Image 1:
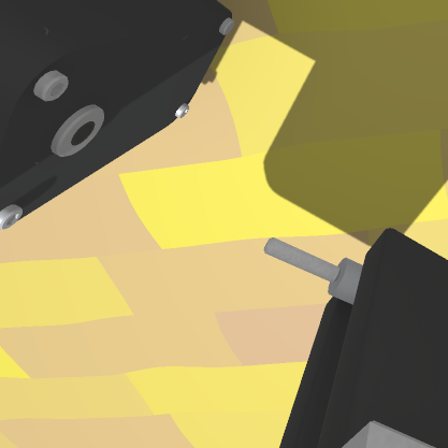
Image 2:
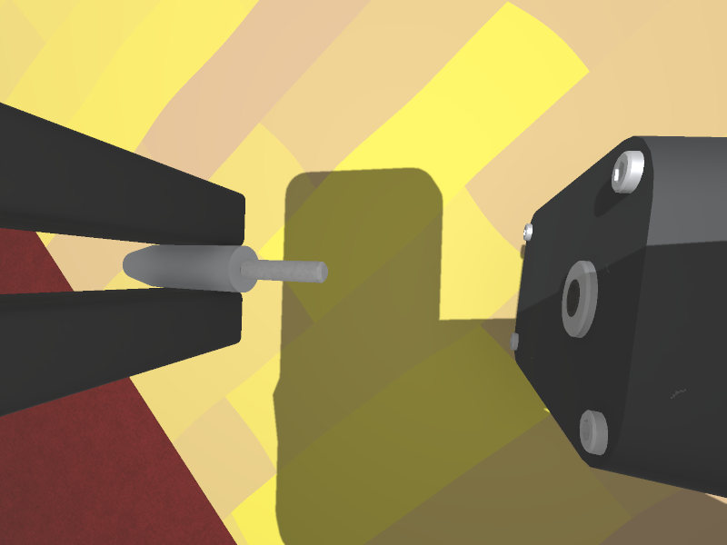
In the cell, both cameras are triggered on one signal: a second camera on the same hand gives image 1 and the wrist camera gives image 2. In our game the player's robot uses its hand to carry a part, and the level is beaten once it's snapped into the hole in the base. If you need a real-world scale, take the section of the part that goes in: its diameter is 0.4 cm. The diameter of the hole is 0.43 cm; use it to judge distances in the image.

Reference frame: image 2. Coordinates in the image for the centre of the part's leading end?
(324, 272)
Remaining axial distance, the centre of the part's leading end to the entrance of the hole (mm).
41.6 mm
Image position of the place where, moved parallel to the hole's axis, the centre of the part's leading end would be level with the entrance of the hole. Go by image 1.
(81, 131)
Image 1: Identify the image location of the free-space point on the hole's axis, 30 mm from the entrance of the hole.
(219, 216)
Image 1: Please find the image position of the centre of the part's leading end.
(266, 244)
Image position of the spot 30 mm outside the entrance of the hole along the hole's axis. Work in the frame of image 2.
(386, 275)
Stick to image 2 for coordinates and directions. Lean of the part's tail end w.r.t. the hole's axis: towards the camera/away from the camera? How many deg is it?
5.9° away
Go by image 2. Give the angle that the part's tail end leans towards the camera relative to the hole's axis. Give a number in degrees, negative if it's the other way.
-5.9
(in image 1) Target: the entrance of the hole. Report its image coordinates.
(83, 133)
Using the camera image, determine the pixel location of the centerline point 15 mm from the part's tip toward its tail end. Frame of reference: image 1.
(326, 270)
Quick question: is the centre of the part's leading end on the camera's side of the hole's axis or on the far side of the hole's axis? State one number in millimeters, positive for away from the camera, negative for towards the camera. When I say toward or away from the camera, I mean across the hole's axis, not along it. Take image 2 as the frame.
-0.6
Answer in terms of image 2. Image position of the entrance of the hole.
(573, 298)
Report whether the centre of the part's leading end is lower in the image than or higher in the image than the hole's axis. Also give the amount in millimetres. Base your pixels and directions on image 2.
0.8 mm lower
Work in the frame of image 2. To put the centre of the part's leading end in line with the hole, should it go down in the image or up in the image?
up
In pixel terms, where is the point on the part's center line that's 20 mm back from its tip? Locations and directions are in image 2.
(236, 268)
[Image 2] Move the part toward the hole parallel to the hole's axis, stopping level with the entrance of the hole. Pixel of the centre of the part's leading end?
(573, 303)
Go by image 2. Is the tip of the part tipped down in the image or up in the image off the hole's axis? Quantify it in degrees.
4.4° up
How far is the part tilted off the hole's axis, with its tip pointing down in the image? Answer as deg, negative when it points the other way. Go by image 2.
-4.4
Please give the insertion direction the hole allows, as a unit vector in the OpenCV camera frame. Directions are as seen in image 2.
[0.96, 0.12, -0.25]
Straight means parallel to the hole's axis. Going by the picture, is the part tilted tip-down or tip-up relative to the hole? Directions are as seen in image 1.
tip-down
